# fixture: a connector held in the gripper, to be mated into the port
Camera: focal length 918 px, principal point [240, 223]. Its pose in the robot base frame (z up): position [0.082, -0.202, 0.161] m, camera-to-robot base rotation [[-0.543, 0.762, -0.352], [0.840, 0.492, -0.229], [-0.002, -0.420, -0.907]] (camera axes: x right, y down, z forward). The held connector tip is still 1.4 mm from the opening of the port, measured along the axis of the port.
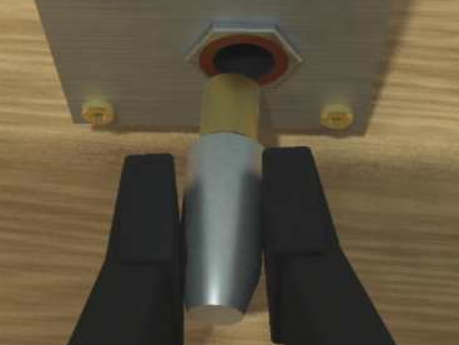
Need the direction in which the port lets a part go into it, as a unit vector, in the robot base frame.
[-0.85, -0.52, 0.00]
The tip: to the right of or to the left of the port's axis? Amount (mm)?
left, 2 mm
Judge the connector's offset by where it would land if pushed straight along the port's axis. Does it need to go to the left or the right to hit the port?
right
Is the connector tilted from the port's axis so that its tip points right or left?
right
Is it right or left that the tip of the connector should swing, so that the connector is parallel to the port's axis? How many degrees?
left, 2°
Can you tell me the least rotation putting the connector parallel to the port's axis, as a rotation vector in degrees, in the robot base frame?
[-1, 2, 2]
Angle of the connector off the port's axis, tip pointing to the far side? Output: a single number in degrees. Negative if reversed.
2
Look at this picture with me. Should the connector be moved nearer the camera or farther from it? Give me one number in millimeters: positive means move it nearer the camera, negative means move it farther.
+4 mm
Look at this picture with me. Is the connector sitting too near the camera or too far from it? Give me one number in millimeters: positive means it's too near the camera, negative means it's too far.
-4 mm
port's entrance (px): [243, 61]
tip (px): [232, 83]
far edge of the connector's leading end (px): [232, 94]
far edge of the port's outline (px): [243, 79]
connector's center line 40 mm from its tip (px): [216, 303]
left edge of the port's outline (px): [212, 60]
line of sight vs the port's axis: 55°
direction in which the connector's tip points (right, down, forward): [0.06, -0.89, 0.45]
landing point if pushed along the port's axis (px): [232, 76]
